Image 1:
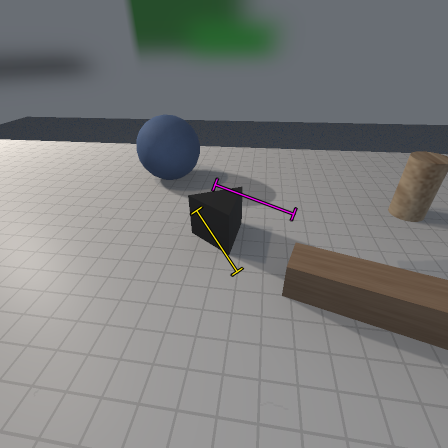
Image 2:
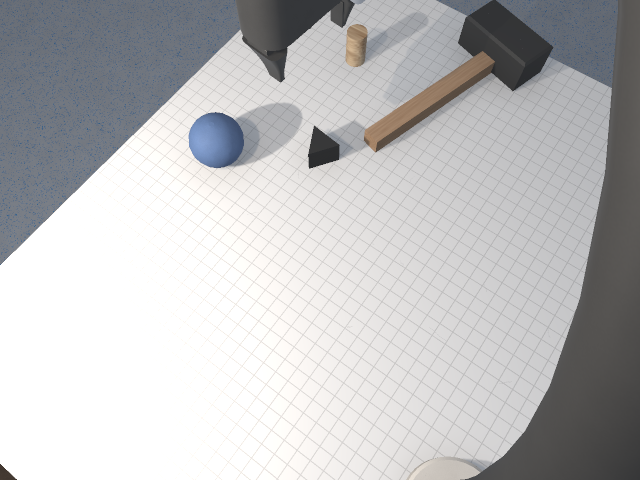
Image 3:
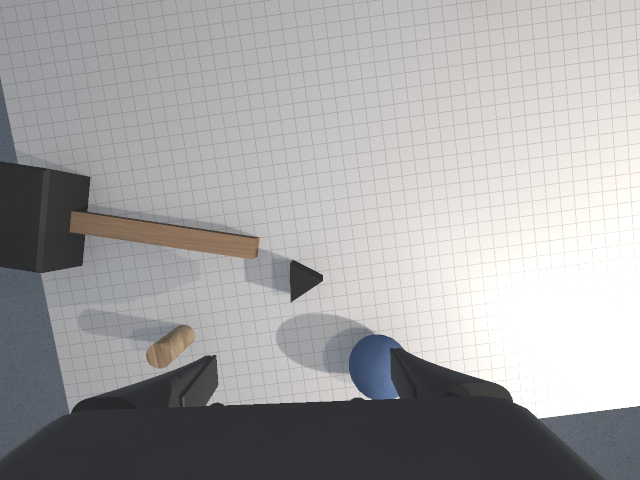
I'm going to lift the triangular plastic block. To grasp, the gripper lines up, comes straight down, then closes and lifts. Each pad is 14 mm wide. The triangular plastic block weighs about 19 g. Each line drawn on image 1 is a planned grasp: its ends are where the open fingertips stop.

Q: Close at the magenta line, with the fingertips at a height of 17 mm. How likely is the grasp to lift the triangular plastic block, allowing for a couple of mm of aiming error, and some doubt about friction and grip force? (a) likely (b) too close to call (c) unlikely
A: c

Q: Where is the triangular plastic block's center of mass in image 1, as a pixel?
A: (220, 218)
